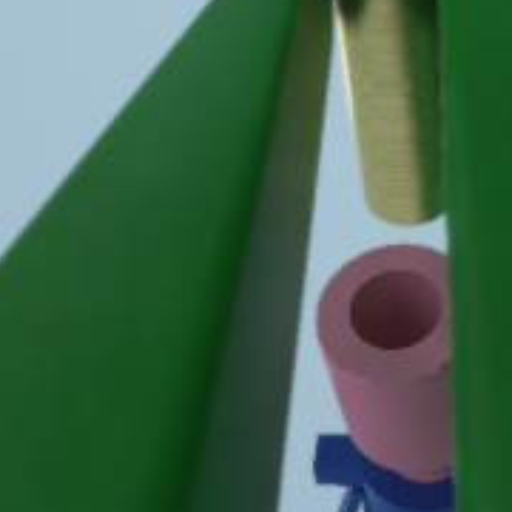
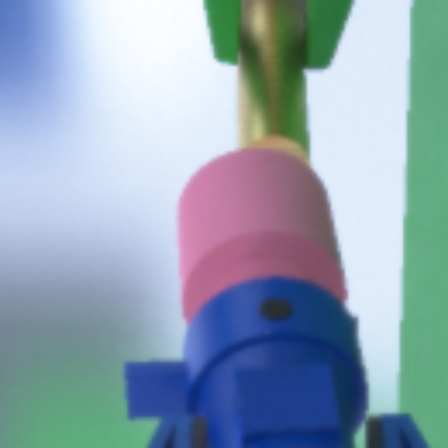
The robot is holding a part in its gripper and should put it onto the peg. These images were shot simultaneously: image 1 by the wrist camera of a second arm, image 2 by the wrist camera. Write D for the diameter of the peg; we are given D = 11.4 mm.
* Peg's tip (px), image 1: (409, 189)
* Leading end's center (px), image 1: (395, 308)
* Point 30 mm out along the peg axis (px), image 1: (426, 339)
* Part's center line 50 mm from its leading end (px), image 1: (444, 508)
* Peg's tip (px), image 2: (273, 169)
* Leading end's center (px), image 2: (253, 214)
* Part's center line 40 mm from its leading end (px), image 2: (278, 403)
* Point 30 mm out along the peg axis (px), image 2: (276, 290)
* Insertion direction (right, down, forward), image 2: [-0.02, -0.68, 0.73]
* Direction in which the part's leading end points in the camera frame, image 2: [-0.09, -0.68, 0.73]
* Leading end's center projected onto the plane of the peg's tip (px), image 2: (253, 146)
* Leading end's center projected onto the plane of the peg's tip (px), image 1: (382, 214)
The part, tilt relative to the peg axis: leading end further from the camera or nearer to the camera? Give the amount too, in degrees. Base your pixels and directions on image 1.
Further, 1°
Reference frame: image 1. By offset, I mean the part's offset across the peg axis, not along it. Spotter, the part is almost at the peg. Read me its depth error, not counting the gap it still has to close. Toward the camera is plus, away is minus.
+3 mm
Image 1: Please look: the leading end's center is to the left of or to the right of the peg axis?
Left
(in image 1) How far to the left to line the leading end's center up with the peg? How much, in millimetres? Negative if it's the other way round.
-4
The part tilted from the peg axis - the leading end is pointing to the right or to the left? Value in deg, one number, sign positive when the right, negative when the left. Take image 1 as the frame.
-4
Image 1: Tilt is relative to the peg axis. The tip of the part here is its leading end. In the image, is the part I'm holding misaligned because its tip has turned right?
No
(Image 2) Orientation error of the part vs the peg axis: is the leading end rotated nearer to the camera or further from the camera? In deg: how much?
0°
